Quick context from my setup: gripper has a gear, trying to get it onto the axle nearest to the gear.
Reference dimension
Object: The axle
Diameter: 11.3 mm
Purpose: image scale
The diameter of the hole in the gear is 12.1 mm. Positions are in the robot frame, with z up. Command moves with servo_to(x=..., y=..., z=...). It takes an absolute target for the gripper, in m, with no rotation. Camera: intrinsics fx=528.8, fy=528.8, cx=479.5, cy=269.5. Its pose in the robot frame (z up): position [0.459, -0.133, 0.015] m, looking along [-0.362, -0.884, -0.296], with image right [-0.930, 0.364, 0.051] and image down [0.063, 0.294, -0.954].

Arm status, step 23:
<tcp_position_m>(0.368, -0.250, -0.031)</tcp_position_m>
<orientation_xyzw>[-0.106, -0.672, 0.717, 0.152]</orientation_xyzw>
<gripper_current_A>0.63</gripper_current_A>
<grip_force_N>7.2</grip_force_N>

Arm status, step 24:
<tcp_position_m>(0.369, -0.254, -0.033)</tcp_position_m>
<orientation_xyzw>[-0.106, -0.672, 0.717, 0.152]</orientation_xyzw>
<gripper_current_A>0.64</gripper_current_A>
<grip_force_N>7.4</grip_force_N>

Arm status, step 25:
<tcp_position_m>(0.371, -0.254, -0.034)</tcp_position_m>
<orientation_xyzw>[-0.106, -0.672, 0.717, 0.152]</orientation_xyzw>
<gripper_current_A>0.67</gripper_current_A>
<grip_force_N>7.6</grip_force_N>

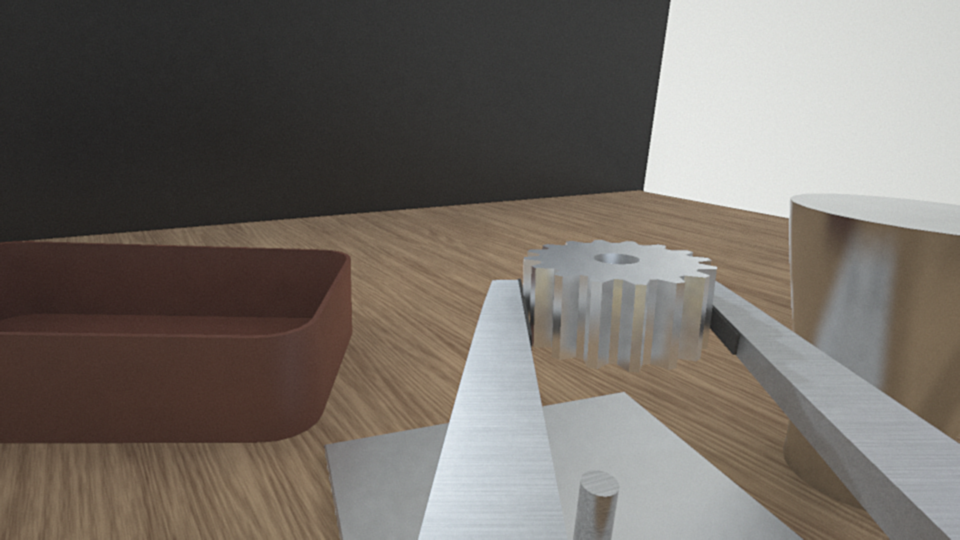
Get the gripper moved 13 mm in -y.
servo_to(x=0.371, y=-0.267, z=-0.034)

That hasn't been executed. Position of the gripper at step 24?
(0.369, -0.254, -0.033)

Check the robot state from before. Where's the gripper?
(0.371, -0.254, -0.034)
